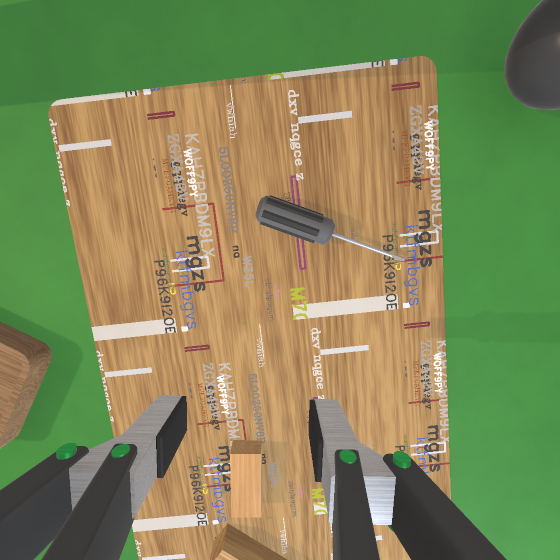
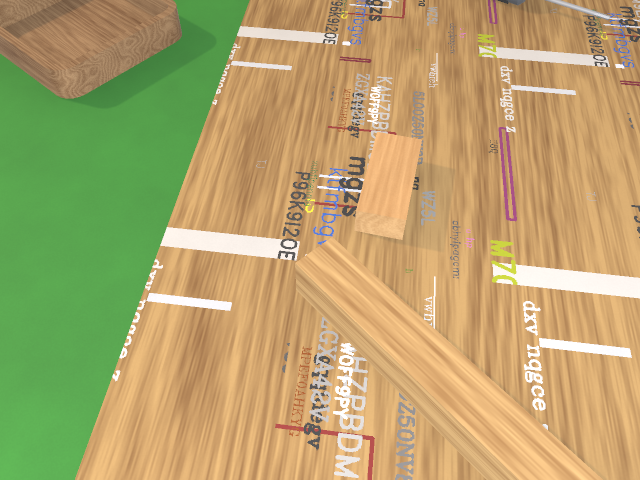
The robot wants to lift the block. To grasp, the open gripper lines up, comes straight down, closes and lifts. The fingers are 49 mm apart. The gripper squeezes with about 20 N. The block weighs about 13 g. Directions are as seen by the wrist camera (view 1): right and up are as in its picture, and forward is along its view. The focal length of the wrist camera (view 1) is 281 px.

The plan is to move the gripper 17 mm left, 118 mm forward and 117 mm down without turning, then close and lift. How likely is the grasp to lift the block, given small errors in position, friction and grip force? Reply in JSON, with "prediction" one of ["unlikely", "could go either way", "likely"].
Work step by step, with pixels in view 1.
Open fingertips: (213, 487) and (273, 488)
Their height above the table: 13 mm
Way in: clear.
The fingers overlap it by 3 mm from their tips.
Width at the pads: 24 mm
Once gripped, the pads press on it head-on.
Weight: about 13 g
Center of mass: (247, 478), 5 mm horizontally from the middle of where it's gripped
The pads can hold that.
Answer: {"prediction": "likely"}
